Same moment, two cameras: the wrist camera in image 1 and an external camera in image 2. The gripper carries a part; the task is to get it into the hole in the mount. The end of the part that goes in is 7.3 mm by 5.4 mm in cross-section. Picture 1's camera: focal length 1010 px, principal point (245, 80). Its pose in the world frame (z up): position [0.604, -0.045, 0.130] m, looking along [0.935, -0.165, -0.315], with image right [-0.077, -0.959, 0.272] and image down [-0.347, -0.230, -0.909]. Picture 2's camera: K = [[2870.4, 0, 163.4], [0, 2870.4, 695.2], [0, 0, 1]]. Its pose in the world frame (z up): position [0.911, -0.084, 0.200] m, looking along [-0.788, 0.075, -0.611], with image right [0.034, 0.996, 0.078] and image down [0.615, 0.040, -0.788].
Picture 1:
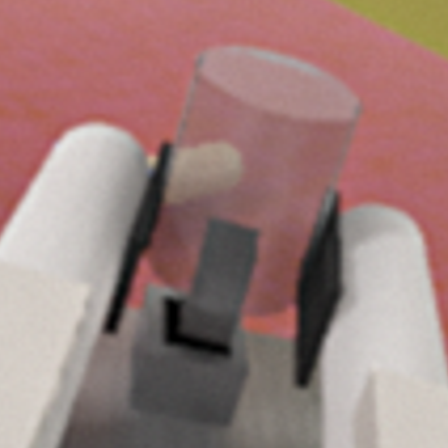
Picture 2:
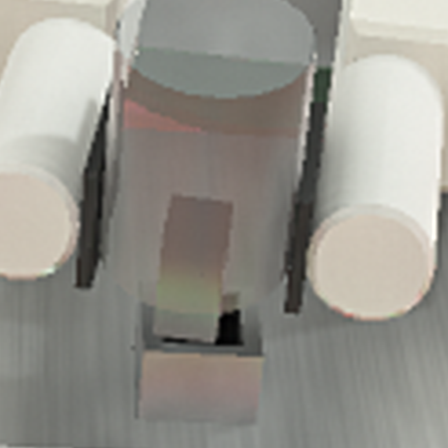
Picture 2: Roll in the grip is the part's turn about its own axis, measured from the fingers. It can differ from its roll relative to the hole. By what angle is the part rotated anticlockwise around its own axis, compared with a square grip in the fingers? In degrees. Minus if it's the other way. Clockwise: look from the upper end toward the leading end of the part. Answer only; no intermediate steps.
0.0
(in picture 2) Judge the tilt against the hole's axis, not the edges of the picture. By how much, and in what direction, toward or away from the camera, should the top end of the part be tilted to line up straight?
2.4° away from the camera
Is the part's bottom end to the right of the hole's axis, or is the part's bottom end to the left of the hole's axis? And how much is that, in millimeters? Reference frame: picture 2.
Left, 1.1 mm
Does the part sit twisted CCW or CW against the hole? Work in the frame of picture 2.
It sits twisted 8.1° CW.
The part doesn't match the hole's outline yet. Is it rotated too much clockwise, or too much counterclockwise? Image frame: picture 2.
It's rotated too much clockwise.
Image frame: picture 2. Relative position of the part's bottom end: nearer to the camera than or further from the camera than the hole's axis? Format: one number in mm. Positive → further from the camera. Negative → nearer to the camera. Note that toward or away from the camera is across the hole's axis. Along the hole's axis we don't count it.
-0.7
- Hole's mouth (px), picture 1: (196, 325)
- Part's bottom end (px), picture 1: (207, 321)
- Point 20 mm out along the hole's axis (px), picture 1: (249, 153)
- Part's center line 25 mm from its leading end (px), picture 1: (274, 100)
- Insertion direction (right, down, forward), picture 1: [-0.27, 0.91, 0.32]
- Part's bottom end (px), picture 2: (188, 317)
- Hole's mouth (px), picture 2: (200, 317)
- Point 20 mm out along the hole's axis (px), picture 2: (220, 109)
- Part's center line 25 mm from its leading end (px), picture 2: (214, 59)
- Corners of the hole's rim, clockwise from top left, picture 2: (162, 292), (234, 295), (239, 344), (165, 340)
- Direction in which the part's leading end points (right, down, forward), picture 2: [-0.08, 0.76, 0.64]
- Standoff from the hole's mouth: 0.3 mm
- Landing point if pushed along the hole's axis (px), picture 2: (187, 320)
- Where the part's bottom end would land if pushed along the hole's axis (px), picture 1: (206, 323)
